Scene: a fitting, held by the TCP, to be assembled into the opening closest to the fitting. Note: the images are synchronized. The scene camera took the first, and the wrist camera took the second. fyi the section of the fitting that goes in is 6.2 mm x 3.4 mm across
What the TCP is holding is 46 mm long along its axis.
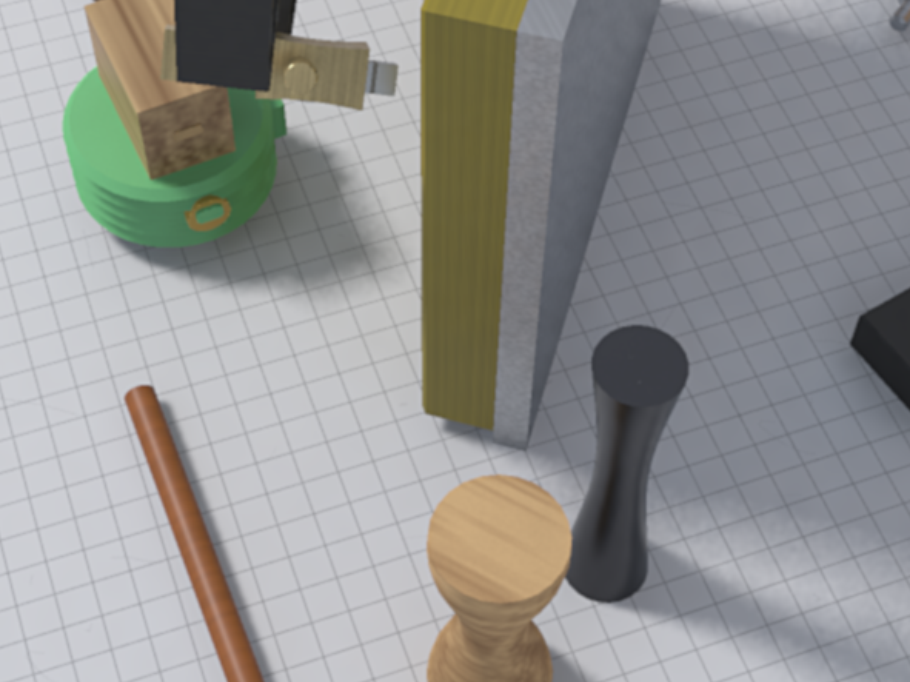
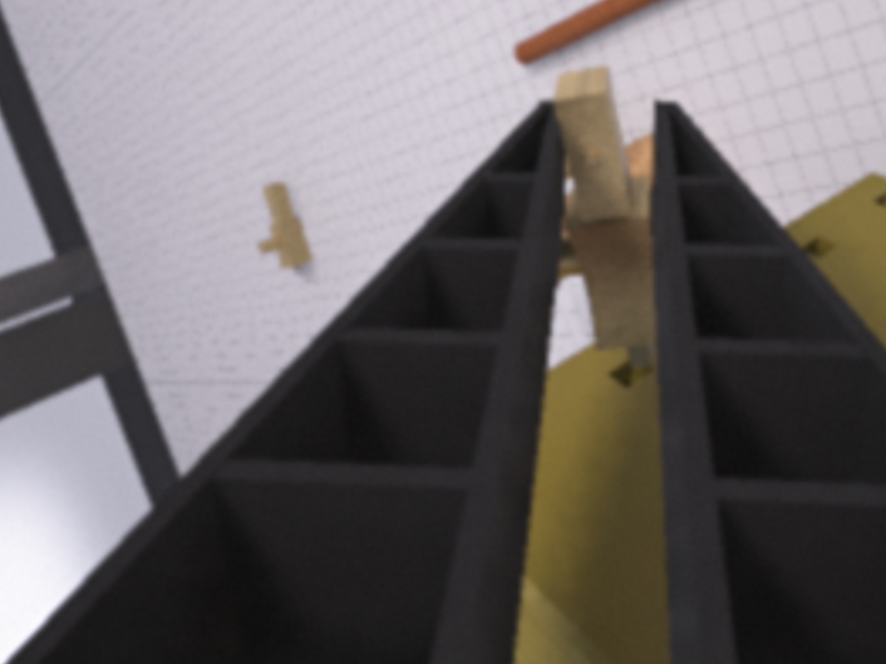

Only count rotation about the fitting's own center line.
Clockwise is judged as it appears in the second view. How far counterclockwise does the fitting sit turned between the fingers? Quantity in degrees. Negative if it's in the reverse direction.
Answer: -0.4
